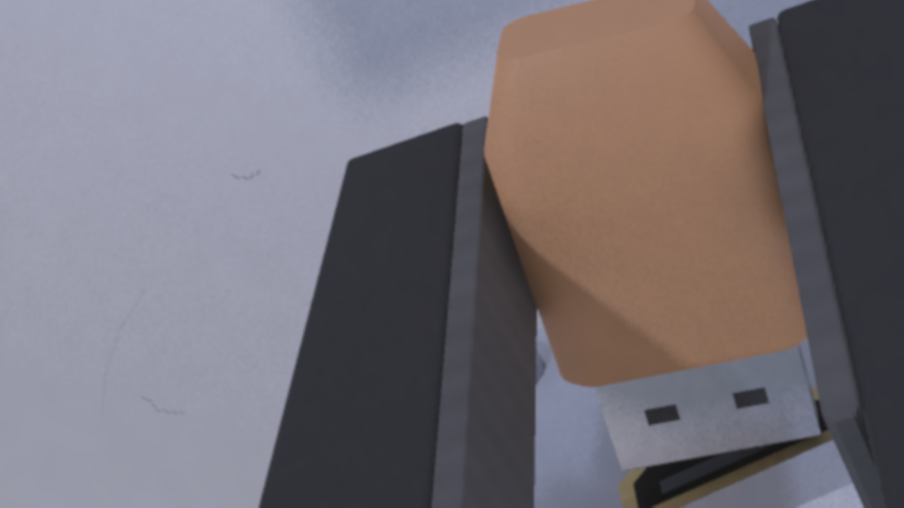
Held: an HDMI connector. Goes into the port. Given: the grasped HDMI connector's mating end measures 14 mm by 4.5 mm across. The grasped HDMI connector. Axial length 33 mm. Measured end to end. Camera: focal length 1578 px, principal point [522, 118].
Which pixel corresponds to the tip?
[720, 435]
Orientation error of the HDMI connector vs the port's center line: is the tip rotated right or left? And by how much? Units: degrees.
left, 11°
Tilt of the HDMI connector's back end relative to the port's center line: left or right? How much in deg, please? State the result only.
right, 11°
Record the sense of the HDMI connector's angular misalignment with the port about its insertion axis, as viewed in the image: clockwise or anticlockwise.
clockwise
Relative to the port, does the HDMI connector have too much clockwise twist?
Yes.
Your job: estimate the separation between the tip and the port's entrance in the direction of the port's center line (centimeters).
0.14 cm
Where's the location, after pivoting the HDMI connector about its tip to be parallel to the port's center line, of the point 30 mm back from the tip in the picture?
[527, 99]
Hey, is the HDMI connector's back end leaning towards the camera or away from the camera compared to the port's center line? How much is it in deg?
away, 1°
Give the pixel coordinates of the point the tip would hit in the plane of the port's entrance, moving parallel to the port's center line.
[727, 448]
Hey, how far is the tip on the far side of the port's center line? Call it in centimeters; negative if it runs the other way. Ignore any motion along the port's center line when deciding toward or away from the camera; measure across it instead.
-0.01
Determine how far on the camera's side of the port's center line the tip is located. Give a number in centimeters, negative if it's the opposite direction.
0.01
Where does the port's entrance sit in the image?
[727, 448]
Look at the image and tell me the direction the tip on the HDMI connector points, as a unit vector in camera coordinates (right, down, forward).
[0.29, 0.87, 0.41]
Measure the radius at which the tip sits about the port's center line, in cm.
0.01 cm
